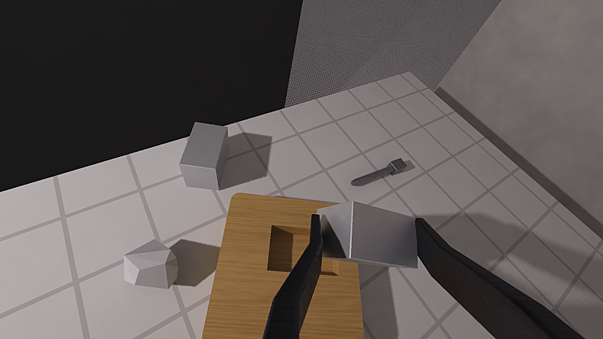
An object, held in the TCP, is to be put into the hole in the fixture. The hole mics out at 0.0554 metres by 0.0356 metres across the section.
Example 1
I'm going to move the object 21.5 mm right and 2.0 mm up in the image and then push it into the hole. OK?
Not yet. That move goes the wrong way. Tilt the object's upper end 18 deg left and 15 deg up in the image, pivoting on its lower end. Shift the object 21.5 mm left and 2.0 mm up in the image. Then guide it straight in.
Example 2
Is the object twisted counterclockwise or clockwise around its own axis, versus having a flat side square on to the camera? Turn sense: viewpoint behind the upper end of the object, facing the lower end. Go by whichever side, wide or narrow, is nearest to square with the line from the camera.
Clockwise
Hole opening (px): (304, 249)
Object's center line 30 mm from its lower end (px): (377, 236)
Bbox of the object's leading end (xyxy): [313, 210, 373, 264]
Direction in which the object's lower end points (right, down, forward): [-0.47, 0.26, 0.84]
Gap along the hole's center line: 37.1 mm
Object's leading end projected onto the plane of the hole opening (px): (330, 253)
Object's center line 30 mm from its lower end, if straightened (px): (362, 221)
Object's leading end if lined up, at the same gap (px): (314, 233)
